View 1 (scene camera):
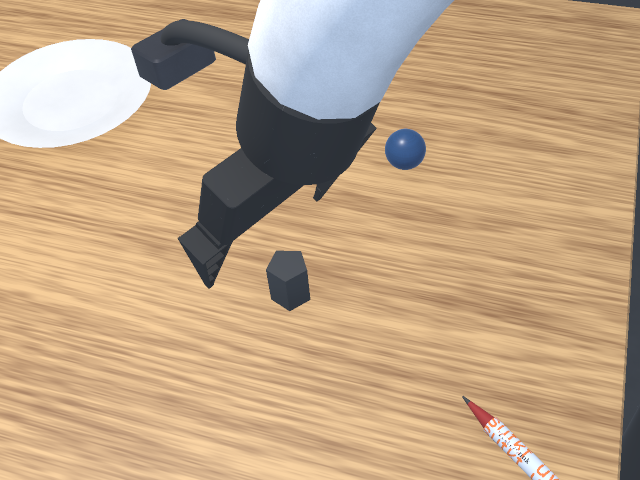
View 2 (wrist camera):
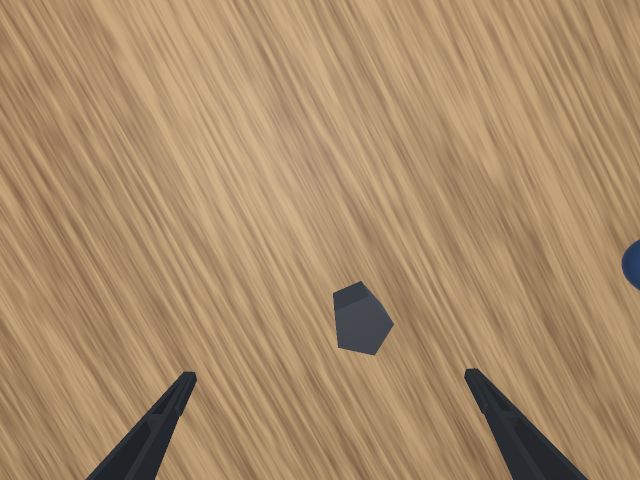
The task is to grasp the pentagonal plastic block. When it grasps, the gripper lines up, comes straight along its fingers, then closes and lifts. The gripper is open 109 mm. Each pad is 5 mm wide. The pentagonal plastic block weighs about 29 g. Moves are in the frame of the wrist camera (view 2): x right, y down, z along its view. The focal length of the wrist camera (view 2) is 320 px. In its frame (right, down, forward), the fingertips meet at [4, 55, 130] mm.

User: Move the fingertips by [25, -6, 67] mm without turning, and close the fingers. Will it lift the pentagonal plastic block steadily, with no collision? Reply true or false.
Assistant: true
